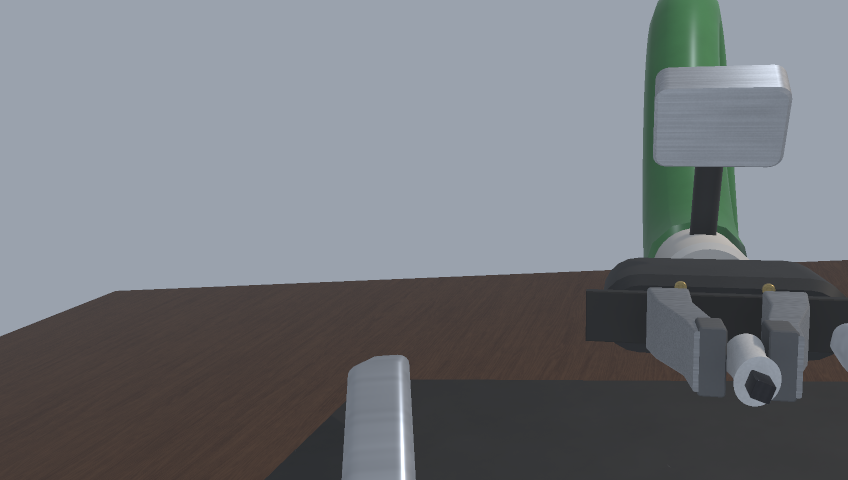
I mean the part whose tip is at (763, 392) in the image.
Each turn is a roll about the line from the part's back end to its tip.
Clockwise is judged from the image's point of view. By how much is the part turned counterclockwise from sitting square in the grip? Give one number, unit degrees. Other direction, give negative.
-19
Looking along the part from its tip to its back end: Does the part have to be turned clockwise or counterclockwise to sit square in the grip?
Counterclockwise
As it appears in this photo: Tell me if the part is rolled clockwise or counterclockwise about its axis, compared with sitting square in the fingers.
Clockwise
